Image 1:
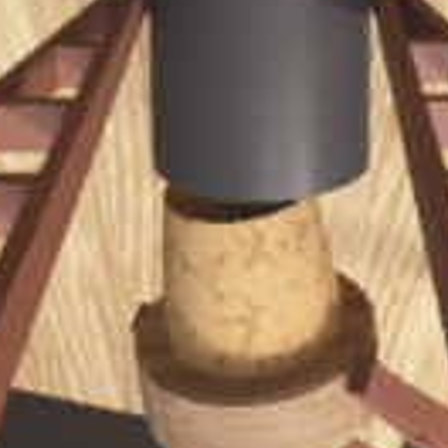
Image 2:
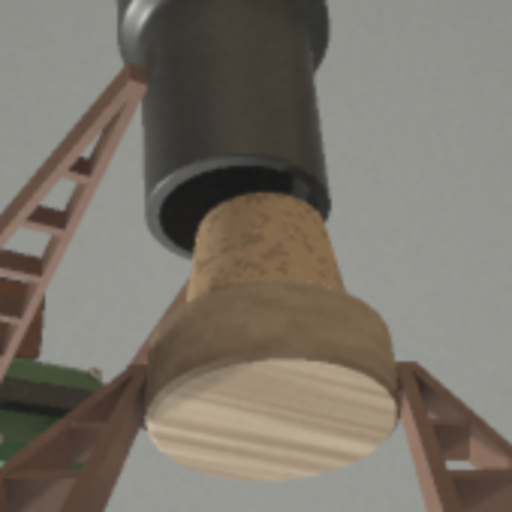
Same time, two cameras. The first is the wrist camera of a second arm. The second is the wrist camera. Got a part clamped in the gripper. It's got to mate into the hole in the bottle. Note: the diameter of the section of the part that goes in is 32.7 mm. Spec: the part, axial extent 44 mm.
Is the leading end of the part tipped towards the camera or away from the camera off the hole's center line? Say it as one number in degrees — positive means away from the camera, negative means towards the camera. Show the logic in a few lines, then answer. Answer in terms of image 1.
Leading end at (237, 185)
30 mm back along its center line: (254, 327)
If it were straight, that would be at (239, 337)
The difference has a component of 8.1 px away from the camera
At about 2.8 px/mm, that's 8.1 / 2.8 = 2.9 mm
Its rear end leans asin(2.9 / 30) = 6° that way, so its leading end points towards the camera
Answer: -6
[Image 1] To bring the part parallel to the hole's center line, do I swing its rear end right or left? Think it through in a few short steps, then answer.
Leading end at (237, 185)
30 mm back along its center line: (254, 327)
If it were straight, that would be at (239, 337)
The difference has a component of 15.1 px right
At about 5.33 px/mm, that's 15.1 / 5.33 = 2.8 mm
Its rear end leans asin(2.8 / 30) = 5° that way, so its leading end points left
Answer: Left
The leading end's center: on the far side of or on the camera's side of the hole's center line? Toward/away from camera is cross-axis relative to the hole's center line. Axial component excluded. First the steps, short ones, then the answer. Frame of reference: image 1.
Image 1: leading end at (237, 185), hole at (261, 160)
Image 2: leading end at (262, 239), hole at (238, 216)
Let g be the gap along the axis, d the offset away from image 1's camera, and s the offset to the right in image 1
s ≈ -4.4 mm
In image 1 it looks 4.4 mm out along the axis: 0.94 g - 0.35 d = 4.4
In image 2 it looks 4.4 mm across the axis (right is positive): 0.57 d - 0.82 s = 4.4
Solving: g = 5.2 mm, d = 1.4 mm
Answer: Far side
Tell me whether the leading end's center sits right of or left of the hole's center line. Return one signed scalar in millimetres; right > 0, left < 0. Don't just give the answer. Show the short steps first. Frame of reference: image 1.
Leading end at (237, 185), hole at (261, 160)
Gap along the axis ≈ 5.2 mm
Pushed straight in, it lands at (236, 157)
Its miss has a component of 24.7 px left
Scale that way ≈ 5.61 px/mm
Offset = 24.7 / 5.61 = 4.4 mm
Answer: -4.4
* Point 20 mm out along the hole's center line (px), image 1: (262, 264)
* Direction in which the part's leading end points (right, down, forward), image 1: [-0.10, -0.95, -0.30]
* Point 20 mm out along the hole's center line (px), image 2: (245, 300)
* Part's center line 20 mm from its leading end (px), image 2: (267, 318)
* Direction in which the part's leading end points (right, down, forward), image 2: [-0.05, -0.85, 0.52]
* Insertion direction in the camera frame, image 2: [-0.08, -0.91, 0.40]
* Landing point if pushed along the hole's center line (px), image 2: (260, 218)
